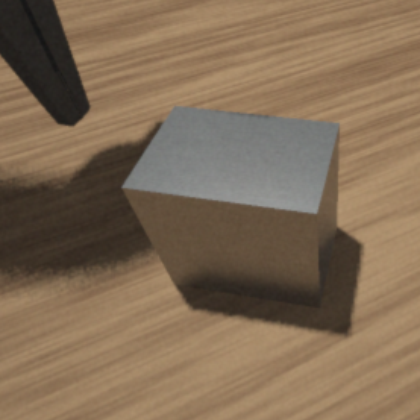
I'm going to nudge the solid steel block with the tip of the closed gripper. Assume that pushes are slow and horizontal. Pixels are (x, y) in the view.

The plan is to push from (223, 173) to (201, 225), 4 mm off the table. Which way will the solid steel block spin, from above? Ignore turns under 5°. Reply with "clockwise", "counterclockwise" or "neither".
counterclockwise
